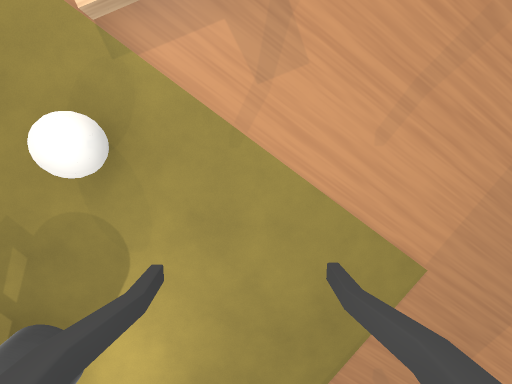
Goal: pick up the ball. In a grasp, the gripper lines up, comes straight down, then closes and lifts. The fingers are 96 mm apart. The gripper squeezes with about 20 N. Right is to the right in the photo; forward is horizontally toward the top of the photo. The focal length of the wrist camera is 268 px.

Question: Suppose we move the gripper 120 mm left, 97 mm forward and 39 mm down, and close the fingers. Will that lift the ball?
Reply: No.
